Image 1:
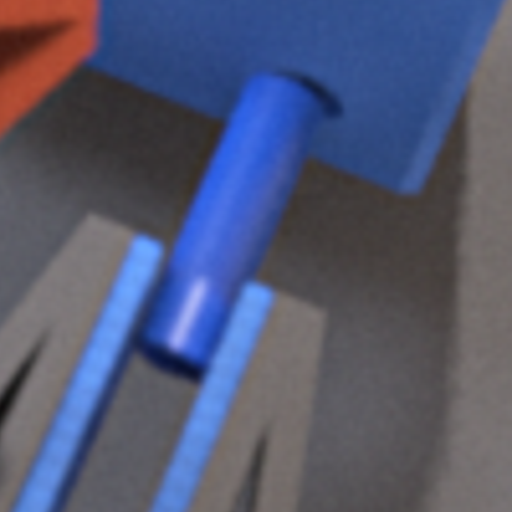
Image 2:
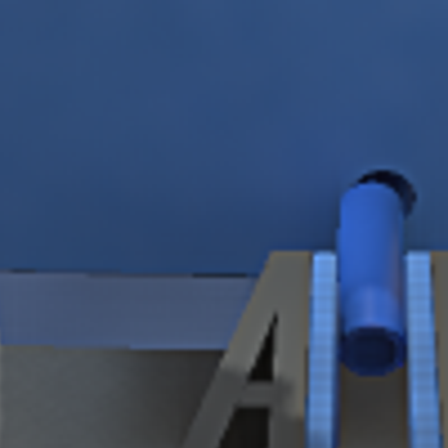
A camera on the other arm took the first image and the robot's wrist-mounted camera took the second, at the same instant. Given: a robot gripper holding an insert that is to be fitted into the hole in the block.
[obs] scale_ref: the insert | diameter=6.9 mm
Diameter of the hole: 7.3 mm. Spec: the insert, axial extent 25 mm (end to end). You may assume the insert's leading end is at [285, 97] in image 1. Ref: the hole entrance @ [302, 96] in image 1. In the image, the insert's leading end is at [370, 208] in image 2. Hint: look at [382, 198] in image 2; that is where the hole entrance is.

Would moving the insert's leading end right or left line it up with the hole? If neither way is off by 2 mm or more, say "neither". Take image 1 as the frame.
neither

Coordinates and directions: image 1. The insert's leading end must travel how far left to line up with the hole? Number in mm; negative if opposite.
-1.2

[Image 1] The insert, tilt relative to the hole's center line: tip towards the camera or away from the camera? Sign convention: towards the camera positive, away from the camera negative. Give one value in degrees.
0

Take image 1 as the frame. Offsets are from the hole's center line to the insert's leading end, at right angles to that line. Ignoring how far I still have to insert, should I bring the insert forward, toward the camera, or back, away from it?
I should bring it forward.

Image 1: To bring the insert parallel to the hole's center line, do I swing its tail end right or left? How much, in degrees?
0°
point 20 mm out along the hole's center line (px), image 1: [213, 305]
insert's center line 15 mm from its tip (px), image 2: [371, 289]
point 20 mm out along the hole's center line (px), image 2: [385, 308]
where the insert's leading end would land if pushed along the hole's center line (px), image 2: [370, 207]
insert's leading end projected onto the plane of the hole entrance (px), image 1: [286, 96]

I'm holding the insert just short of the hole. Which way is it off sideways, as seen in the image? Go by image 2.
Left.
